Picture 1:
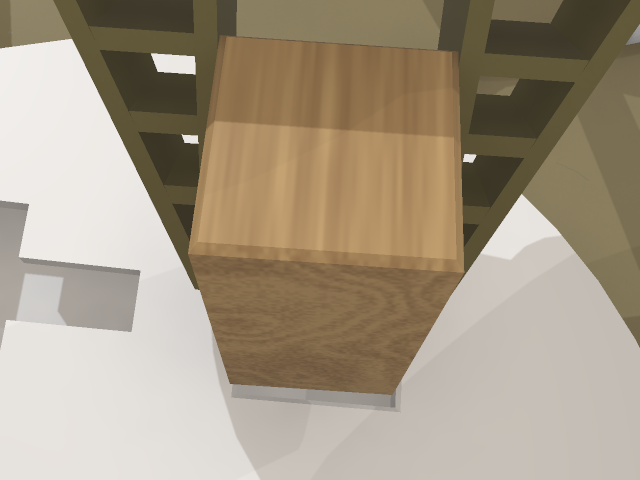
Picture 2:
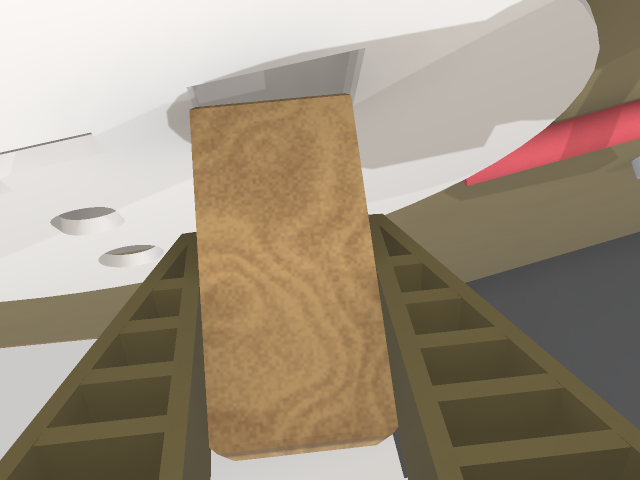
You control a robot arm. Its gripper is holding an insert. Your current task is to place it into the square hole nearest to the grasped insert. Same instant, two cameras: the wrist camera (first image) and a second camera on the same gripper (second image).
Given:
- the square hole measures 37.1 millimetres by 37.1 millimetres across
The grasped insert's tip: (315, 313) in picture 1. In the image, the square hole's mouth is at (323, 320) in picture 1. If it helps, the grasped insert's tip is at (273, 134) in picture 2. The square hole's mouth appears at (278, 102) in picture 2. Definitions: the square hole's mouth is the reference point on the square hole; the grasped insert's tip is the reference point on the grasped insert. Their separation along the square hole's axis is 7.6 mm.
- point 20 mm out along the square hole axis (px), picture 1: (339, 304)
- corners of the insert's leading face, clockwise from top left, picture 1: (251, 243), (388, 252), (386, 390), (236, 380)

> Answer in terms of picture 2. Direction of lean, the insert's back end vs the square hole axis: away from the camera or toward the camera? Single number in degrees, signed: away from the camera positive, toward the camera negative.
-9

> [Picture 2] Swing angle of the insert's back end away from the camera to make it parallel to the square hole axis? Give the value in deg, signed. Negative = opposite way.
9

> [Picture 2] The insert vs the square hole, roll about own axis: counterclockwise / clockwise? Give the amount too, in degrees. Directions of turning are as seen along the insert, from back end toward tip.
0 deg
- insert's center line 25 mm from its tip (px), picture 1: (320, 272)
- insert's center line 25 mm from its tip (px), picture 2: (283, 233)
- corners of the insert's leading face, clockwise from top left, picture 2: (195, 107), (344, 93), (338, 158), (214, 170)
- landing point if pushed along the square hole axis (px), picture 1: (310, 319)
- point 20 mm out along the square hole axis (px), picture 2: (298, 181)

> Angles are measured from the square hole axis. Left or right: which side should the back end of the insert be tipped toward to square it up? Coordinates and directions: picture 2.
Right

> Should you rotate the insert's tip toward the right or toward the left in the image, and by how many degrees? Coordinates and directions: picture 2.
Toward the left, 7°
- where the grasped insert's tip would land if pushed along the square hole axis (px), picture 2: (266, 105)

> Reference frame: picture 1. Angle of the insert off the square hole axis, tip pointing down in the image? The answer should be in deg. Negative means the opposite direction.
9

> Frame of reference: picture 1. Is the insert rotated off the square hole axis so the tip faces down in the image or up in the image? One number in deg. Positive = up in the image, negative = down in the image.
-9
